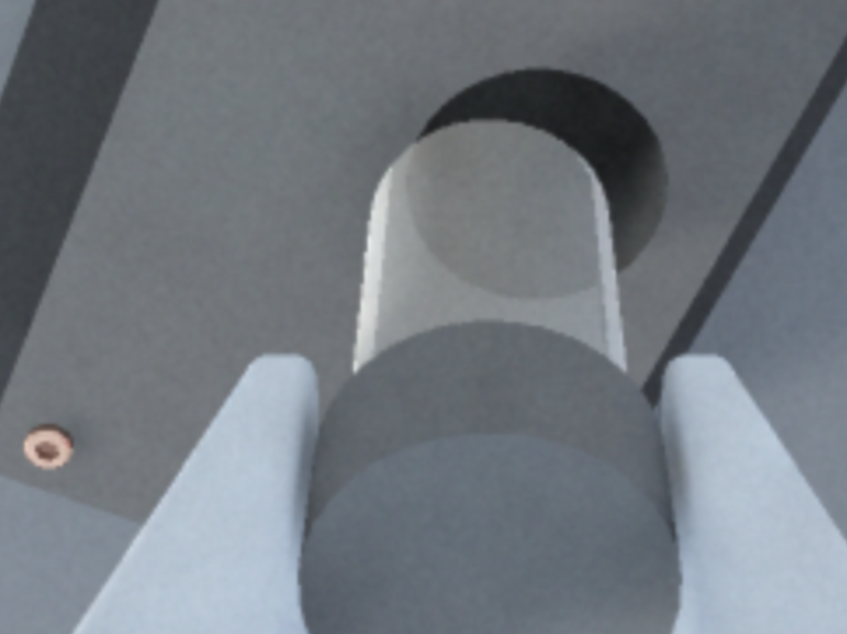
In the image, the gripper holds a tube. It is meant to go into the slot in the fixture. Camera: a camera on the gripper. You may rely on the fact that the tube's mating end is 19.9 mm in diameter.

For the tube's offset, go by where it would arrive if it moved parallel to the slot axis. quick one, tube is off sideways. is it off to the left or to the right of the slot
to the left
